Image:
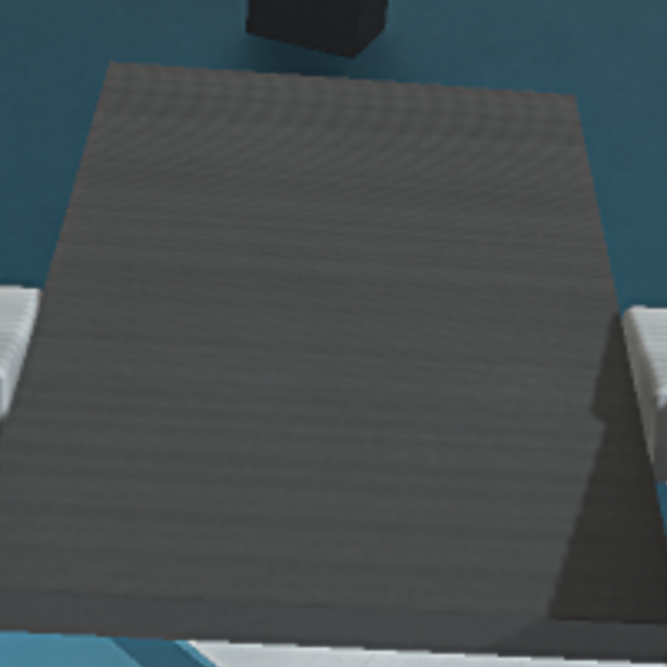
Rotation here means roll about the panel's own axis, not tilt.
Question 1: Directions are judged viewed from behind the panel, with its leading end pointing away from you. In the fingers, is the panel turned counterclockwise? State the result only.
No
